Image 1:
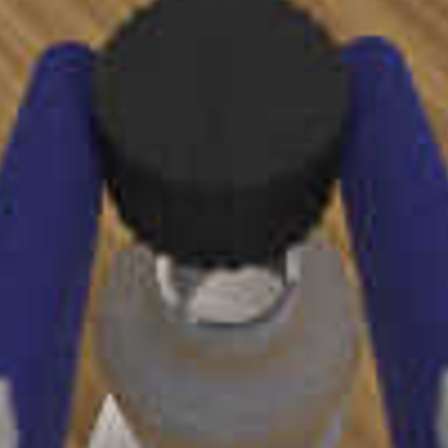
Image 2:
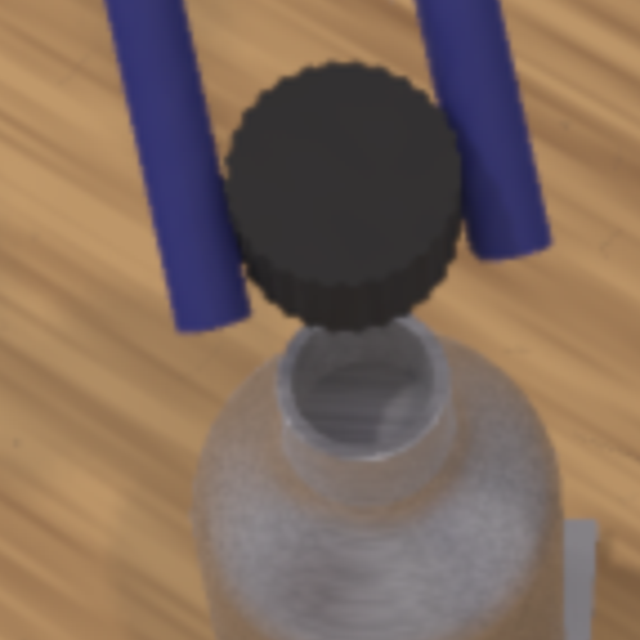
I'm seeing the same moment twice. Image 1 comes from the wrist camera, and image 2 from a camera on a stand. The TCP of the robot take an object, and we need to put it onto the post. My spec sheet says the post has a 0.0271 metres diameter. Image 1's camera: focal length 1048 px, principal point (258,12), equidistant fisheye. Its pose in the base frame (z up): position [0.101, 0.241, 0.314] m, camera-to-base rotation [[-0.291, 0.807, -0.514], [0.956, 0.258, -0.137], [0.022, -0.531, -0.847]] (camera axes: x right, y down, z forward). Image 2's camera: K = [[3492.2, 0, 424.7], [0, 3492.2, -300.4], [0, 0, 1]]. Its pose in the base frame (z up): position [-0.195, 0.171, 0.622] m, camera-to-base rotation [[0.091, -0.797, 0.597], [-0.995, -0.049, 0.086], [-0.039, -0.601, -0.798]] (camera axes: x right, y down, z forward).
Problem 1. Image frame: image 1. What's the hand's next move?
Swing the object's top 10° towards the camera, pivoting on its lower end. Move the object 0.8 mm right and 1.5 mm away from the camera. Then guide it straight on.
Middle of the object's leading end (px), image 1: (220,171)
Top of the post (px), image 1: (227,265)
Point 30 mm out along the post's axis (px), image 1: (226,206)
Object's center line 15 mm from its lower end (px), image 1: (221,109)
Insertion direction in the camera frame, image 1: [-0.02, 0.53, 0.85]
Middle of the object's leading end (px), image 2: (347,222)
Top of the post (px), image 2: (362,378)
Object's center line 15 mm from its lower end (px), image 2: (344,187)
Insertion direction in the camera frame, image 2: [0.04, 0.60, 0.80]
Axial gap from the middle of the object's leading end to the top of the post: 47.3 mm
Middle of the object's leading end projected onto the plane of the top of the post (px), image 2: (365,369)
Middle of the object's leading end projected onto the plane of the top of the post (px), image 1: (223,272)
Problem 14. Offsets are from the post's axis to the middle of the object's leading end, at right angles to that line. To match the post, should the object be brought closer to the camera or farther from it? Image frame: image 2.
Closer
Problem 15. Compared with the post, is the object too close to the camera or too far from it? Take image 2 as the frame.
Too far
